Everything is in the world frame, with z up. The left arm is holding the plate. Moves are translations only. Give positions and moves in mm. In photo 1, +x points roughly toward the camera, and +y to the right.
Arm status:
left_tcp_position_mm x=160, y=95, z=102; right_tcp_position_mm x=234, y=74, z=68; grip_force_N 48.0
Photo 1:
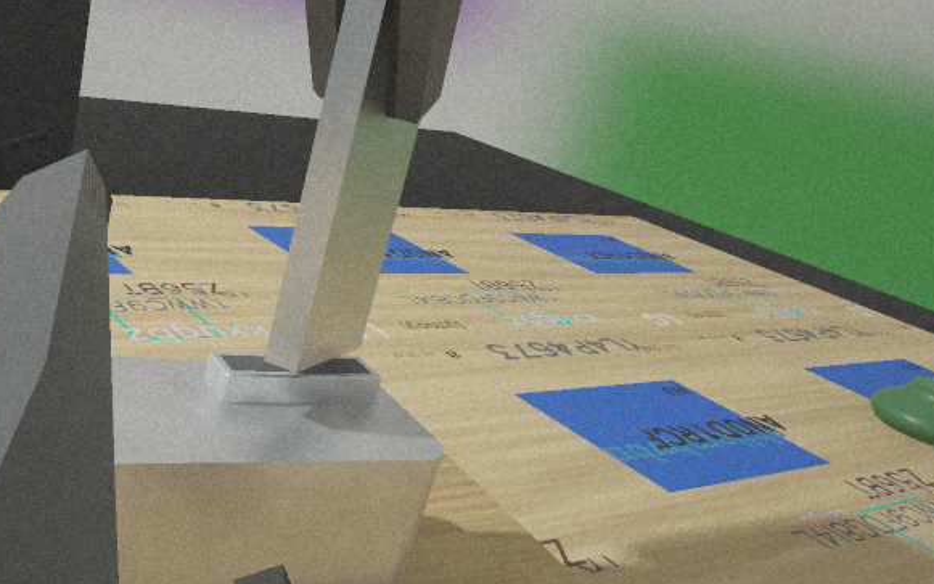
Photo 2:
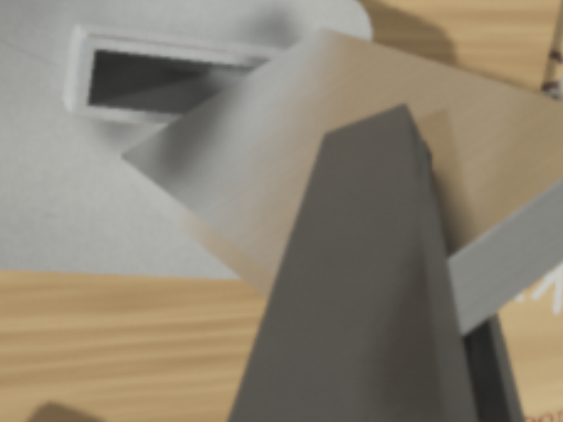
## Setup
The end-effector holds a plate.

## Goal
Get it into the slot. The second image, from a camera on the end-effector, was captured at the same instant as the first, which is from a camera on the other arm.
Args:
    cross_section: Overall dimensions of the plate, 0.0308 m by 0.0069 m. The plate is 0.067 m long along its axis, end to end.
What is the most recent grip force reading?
48.0 N
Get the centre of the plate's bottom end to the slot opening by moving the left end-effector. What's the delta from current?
x=-1, y=-3, z=-3
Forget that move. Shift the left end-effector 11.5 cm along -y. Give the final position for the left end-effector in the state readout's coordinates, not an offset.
x=160, y=-20, z=102
